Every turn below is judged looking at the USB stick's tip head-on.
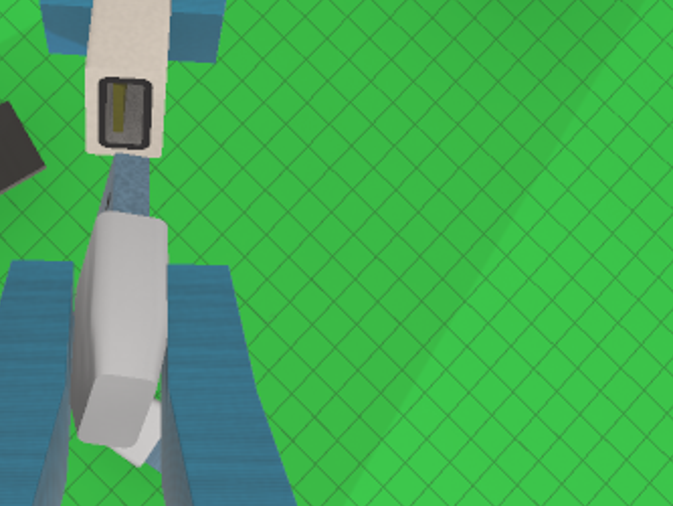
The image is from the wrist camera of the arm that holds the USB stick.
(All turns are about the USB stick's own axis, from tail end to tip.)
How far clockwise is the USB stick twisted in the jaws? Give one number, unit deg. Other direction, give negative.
-11
